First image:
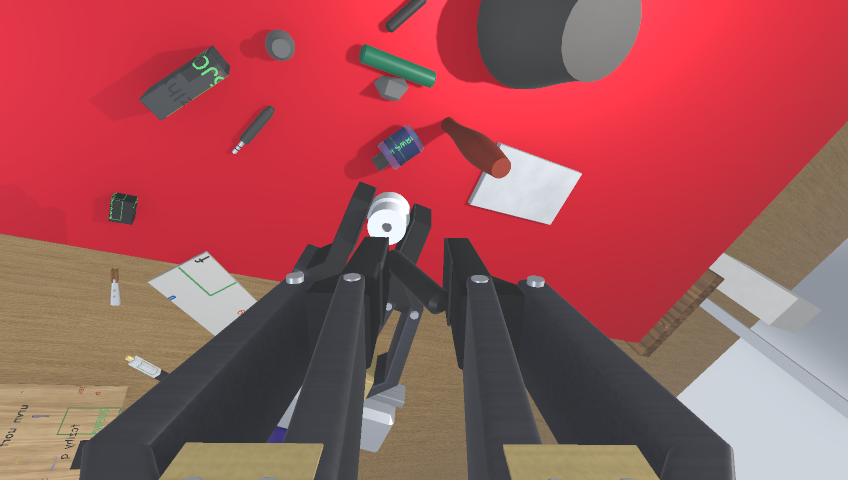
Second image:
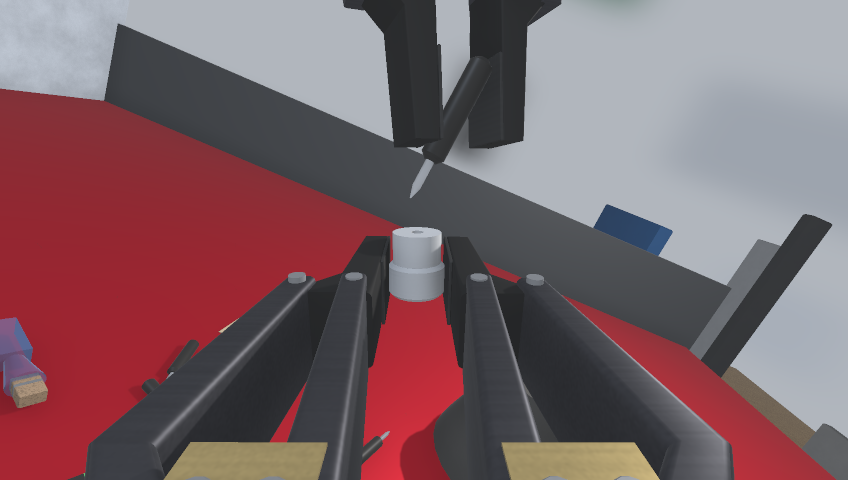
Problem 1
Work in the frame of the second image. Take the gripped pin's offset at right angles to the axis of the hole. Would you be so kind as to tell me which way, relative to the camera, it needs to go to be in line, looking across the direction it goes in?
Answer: Away from the camera
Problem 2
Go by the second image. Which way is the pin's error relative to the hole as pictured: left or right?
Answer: Left
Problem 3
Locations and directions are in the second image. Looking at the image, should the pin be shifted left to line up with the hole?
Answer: No
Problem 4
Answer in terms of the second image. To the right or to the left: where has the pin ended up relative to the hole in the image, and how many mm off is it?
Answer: To the left, 3 mm
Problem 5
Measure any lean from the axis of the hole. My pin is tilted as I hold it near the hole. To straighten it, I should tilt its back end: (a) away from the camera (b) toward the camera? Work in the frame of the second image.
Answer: b
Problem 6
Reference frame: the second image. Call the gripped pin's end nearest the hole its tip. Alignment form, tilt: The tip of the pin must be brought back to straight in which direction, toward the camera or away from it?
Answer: The tip must be brought back 11° away from the camera.
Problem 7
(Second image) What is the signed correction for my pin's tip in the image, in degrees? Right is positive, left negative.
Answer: 28°
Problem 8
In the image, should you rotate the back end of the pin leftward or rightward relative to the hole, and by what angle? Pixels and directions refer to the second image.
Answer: Leftward, 28°
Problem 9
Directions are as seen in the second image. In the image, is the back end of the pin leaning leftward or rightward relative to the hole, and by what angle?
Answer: Rightward, 28°
